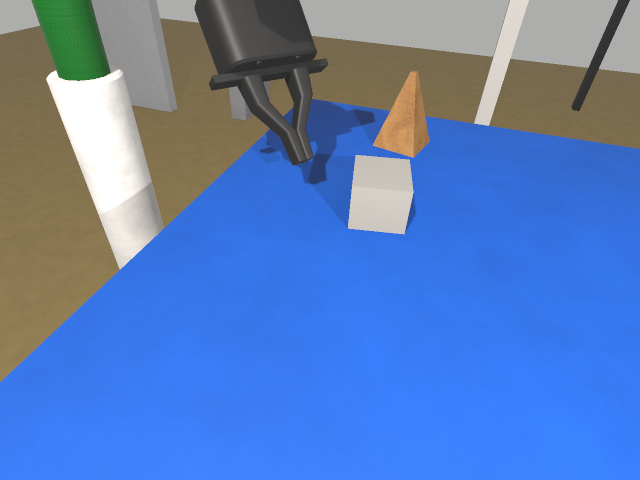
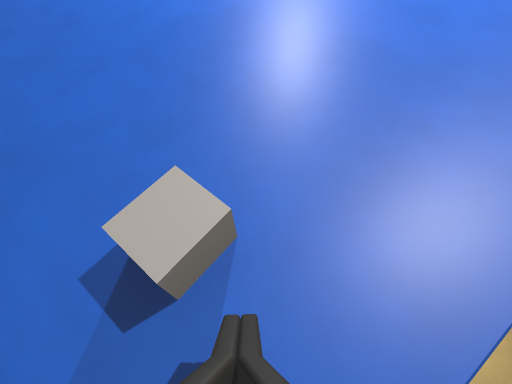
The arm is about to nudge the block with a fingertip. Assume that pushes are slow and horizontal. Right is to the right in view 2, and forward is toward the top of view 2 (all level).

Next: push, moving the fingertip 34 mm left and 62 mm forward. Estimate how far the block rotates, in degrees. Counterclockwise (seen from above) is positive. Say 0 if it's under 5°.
28

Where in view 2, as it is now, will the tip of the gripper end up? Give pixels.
[181, 205]
